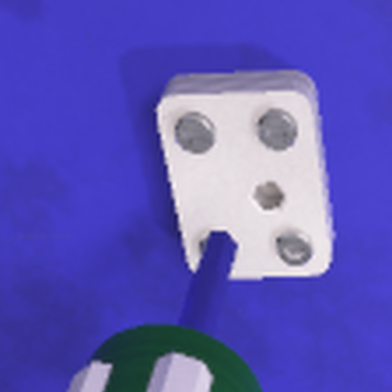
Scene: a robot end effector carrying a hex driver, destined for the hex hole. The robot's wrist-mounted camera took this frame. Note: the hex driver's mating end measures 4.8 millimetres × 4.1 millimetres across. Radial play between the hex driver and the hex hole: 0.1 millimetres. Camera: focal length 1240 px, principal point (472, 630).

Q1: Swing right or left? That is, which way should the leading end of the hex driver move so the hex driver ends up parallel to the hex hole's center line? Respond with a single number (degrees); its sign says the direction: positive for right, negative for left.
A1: -0.7

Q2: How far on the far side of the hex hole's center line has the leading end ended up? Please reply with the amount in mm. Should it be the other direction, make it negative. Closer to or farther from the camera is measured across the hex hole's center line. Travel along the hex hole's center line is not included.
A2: -6

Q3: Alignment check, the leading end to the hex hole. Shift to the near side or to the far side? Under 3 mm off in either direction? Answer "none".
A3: far side

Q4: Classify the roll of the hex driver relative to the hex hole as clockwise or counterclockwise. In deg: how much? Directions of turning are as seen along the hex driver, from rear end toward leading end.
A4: Hard to tell from this view: somewhere between 9.0° clockwise and 21.0° counterclockwise. I'd look again from closer, or from another side.
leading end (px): (221, 244)
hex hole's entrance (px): (267, 197)
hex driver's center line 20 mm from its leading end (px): (198, 321)
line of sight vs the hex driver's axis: 29.8°
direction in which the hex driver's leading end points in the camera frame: [0.00, -0.71, 0.71]
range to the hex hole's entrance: 21.0 cm
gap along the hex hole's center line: 29 mm
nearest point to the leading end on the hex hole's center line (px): (246, 291)
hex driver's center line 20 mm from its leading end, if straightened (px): (200, 321)
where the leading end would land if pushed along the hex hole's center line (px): (245, 153)
